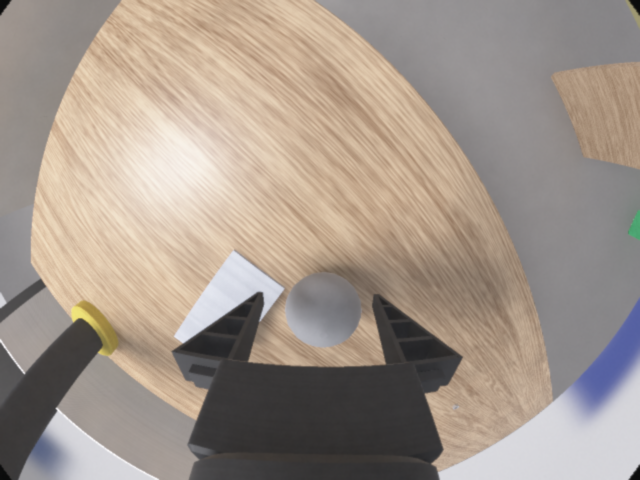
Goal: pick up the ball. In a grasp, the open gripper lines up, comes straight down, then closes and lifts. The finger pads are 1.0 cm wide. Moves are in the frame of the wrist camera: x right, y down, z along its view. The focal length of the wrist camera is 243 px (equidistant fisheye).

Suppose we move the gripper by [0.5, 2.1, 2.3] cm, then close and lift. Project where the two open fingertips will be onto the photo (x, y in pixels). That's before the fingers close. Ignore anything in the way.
[278, 318] and [372, 319]

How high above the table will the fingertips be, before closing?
3.4 cm

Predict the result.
It's held firmly, and lifts cleanly.

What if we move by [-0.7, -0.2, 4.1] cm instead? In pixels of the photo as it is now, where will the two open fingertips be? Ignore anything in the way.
[267, 283] and [353, 285]

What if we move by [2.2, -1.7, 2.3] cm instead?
[300, 268] and [395, 269]

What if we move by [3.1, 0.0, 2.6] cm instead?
[313, 290] and [404, 290]

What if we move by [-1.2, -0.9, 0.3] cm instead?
[246, 282] and [354, 285]
